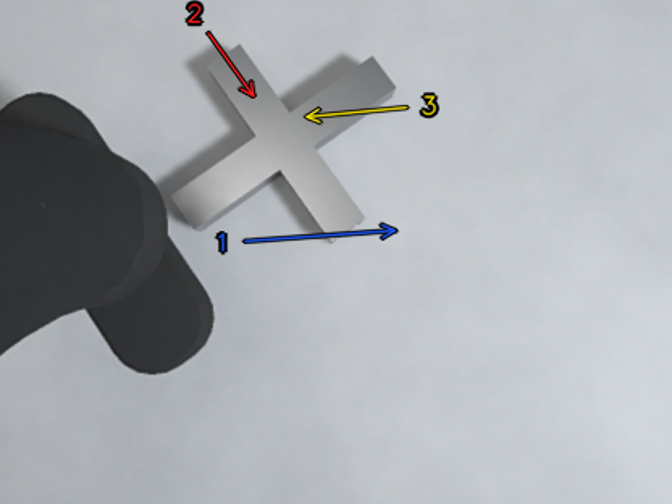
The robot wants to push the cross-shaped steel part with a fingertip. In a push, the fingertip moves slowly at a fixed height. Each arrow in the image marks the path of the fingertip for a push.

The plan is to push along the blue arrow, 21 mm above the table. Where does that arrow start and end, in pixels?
From (244, 241) to (394, 230)

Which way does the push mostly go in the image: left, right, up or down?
right

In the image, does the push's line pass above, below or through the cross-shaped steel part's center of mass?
Below it

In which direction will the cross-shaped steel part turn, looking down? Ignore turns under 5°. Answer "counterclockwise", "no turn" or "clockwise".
counterclockwise
